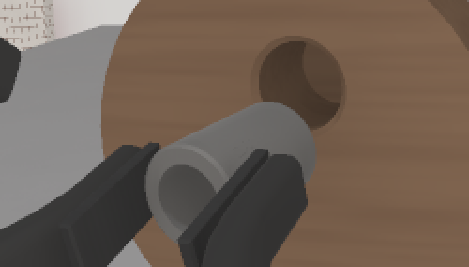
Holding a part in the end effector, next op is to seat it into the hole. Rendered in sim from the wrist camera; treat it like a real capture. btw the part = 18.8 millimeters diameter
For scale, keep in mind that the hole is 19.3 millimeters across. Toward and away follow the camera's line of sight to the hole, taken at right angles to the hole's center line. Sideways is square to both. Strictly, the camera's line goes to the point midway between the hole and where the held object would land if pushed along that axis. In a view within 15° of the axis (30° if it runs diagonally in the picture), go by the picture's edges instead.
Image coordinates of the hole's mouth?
(297, 88)
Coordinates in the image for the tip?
(273, 148)
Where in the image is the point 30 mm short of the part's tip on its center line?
(192, 197)
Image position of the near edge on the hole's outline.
(332, 65)
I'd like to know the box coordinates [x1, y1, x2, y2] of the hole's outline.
[256, 42, 339, 132]
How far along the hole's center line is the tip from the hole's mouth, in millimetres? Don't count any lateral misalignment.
12.5 mm
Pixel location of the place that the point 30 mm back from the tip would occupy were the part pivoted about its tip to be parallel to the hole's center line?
(203, 199)
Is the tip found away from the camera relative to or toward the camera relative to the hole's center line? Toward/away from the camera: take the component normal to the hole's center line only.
Away
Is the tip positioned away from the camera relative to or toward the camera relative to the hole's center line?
Away
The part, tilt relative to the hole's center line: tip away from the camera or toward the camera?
Toward
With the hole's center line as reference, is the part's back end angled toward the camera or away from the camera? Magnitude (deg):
Away, 3°
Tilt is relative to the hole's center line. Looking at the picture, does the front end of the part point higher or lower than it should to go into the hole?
lower
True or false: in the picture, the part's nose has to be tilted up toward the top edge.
True
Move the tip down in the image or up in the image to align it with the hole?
Up
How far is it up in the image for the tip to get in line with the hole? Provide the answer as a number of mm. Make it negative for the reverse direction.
7.6
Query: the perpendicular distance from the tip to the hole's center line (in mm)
9.4 mm
